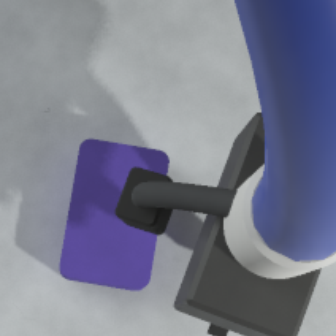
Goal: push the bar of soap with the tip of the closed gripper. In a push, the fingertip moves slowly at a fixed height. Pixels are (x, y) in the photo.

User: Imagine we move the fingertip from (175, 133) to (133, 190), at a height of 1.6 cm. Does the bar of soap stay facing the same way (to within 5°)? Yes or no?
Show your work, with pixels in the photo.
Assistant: In the photo, it goes mostly down.
The center of mass is at (113, 216).
The push's line passes through the center of mass.
Pushing down, through the center of mass, slides it with almost no turn.
Answer: Yes
